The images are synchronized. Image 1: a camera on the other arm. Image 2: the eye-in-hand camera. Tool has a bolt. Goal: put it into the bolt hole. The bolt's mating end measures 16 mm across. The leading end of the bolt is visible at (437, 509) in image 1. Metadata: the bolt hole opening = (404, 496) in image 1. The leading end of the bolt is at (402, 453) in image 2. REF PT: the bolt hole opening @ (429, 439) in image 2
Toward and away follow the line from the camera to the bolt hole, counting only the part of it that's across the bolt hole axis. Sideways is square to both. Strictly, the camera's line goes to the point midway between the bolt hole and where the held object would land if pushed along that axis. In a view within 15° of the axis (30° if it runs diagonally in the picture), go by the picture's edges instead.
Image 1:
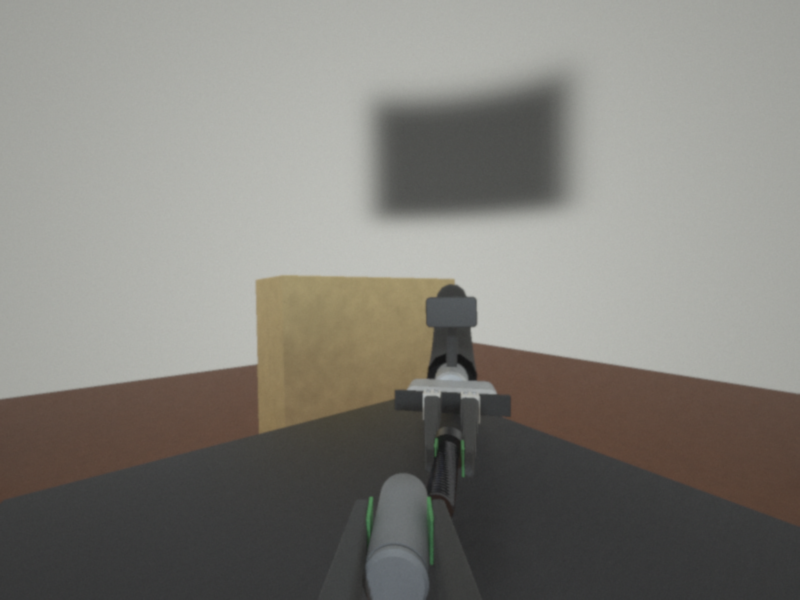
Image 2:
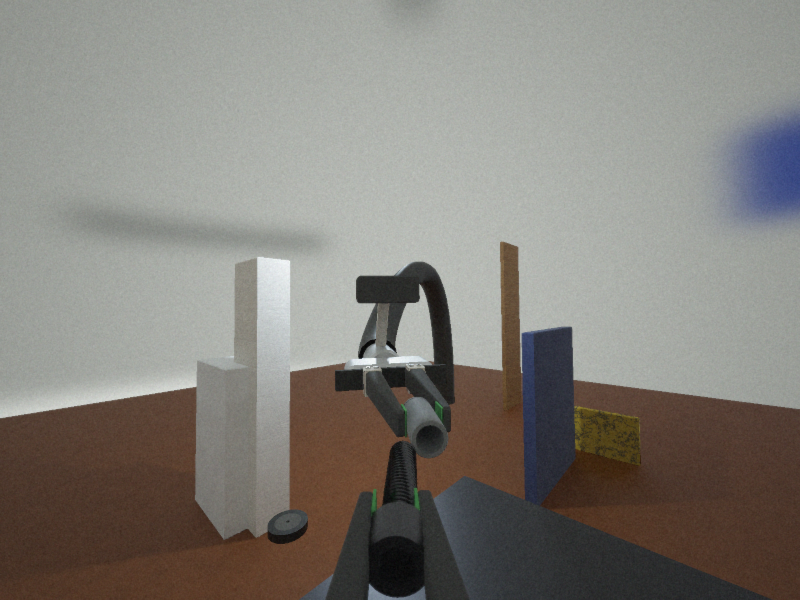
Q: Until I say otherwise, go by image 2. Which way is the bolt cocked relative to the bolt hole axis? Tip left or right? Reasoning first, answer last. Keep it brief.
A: Tip at (402, 453)
50 mm back along its center line: (399, 512)
If it were straight, that would be at (417, 509)
The difference has a component of 18.4 px left
At about 2.39 px/mm, that's 18.4 / 2.39 = 7.7 mm
Its rear end leans asin(7.7 / 50) = 9° that way, so its tip points right
=> right

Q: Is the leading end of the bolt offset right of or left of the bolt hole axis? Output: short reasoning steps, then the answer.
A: Tip at (402, 453), bolt hole at (429, 439)
Gap along the axis ≈ 1.2 mm
Pushed straight in, it lands at (402, 452)
Its miss has a component of 30.1 px left
Scale that way ≈ 1.7 px/mm
Offset = 30.1 / 1.7 = 17.7 mm
=> left

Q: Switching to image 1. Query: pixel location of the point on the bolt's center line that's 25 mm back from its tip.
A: (442, 481)

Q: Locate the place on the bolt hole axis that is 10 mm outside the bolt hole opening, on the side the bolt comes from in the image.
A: (405, 484)

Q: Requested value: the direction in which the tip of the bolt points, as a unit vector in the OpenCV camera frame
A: [-0.23, -0.02, -0.97]

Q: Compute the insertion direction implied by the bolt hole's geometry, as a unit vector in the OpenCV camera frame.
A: [-0.08, 0.00, -1.00]

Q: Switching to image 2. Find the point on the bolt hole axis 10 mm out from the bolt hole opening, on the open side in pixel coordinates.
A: (433, 447)

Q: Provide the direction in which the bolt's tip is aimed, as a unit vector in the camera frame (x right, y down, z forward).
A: [0.04, -0.02, 1.00]

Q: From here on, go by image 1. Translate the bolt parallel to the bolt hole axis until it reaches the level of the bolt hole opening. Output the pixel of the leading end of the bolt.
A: (437, 511)

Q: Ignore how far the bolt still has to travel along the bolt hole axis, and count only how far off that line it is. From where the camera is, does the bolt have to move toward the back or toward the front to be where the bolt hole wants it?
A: front

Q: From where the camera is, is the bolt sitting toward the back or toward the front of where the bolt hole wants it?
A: back
